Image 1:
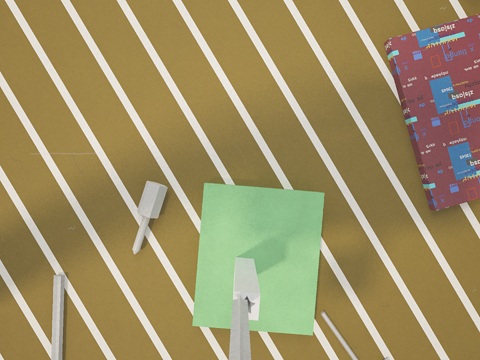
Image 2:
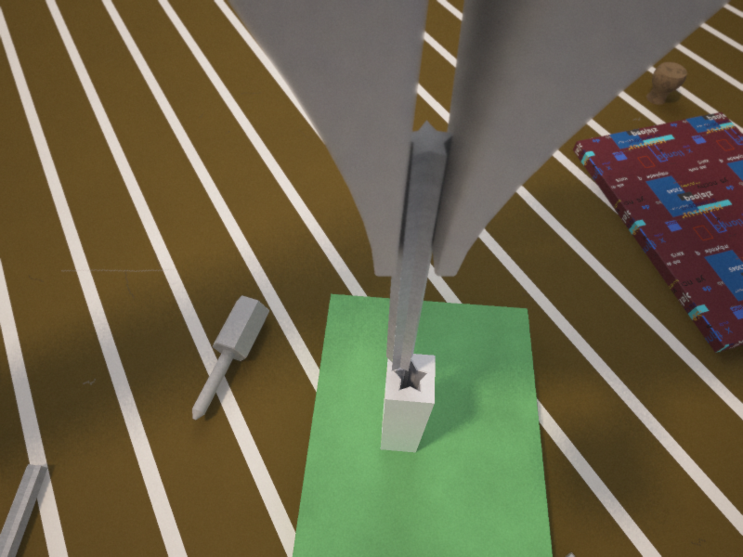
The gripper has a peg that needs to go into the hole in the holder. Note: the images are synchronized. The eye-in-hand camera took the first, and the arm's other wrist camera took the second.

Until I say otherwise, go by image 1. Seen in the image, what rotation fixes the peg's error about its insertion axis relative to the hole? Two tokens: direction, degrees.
clockwise 4.7
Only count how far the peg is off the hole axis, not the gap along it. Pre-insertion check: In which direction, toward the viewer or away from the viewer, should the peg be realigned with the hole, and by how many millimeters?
Away from the viewer, 4 mm
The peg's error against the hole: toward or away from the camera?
Toward
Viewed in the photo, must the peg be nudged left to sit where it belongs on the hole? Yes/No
No
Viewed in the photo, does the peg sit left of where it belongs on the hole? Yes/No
Yes
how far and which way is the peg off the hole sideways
3 mm left
